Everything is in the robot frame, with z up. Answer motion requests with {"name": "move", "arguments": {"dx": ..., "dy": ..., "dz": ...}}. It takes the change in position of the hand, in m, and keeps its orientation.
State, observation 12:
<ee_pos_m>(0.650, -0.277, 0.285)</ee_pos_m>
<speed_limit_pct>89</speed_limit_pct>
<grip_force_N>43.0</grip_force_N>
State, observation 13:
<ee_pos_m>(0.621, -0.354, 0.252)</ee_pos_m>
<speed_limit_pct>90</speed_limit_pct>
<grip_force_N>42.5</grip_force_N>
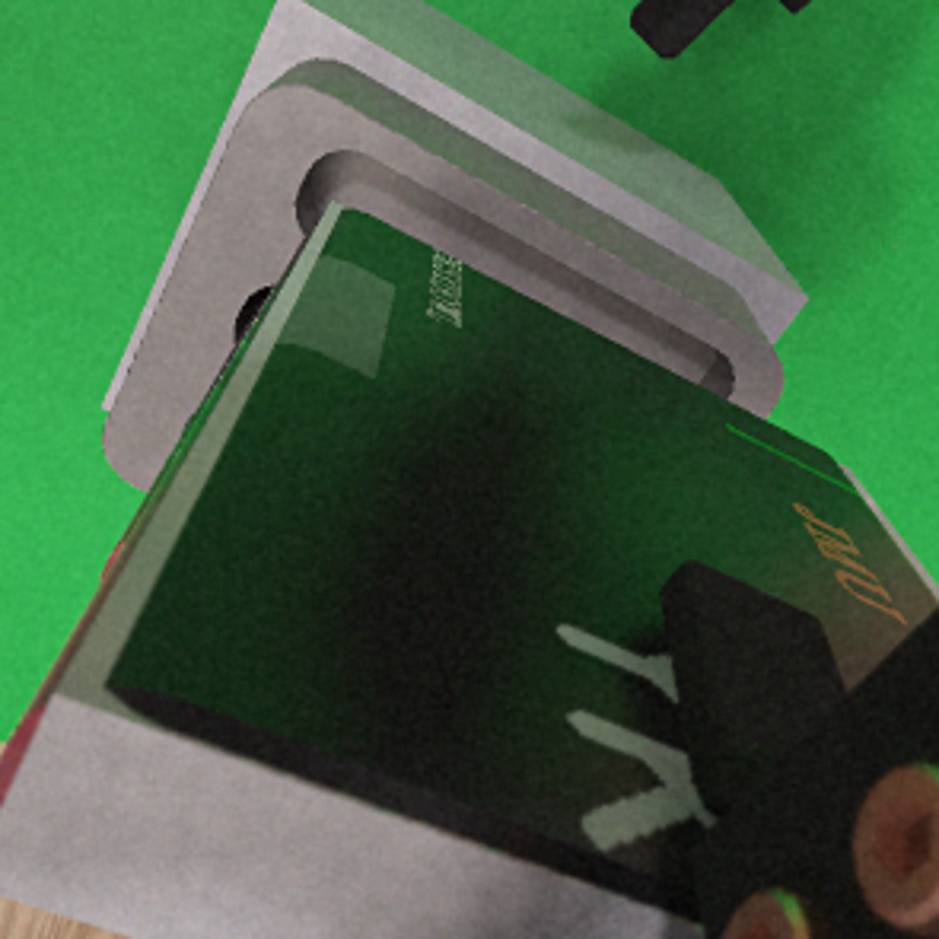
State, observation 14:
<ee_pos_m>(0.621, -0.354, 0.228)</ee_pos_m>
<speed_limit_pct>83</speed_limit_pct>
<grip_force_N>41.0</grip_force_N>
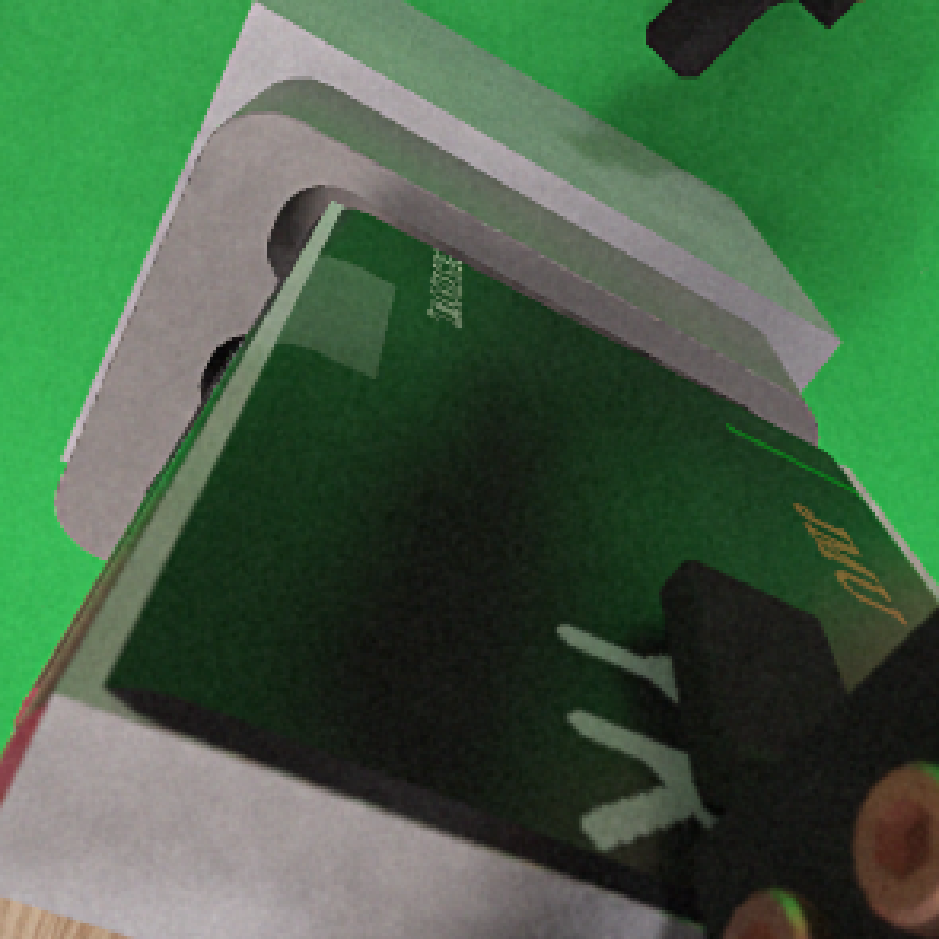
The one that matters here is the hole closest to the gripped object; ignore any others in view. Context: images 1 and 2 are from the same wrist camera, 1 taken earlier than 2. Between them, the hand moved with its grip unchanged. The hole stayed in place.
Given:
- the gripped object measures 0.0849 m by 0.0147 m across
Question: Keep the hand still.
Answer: {"name": "move", "arguments": {"dx": 0.000, "dy": 0.000, "dz": 0.000}}
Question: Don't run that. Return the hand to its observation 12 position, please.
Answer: {"name": "move", "arguments": {"dx": 0.029, "dy": 0.077, "dz": 0.057}}
